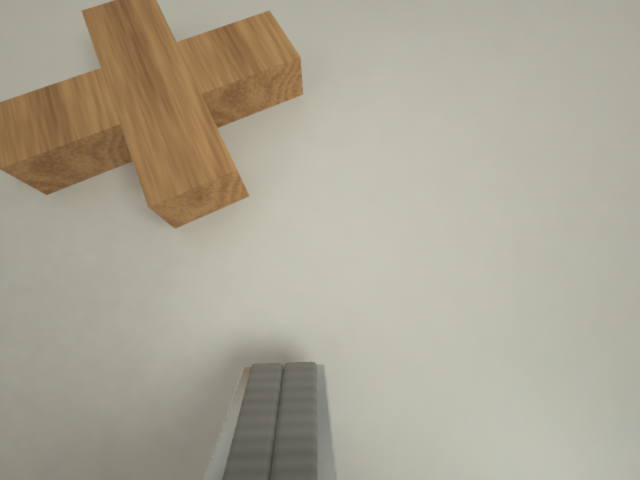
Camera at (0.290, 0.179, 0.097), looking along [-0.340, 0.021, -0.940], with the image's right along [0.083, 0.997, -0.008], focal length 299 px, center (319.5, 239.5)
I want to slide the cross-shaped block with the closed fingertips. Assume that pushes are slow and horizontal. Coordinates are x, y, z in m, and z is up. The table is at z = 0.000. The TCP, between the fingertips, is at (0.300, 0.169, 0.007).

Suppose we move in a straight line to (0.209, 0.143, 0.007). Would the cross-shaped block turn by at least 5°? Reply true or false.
true

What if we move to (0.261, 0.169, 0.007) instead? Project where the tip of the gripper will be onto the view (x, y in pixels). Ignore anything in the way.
(282, 254)

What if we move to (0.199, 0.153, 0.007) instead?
(234, 102)
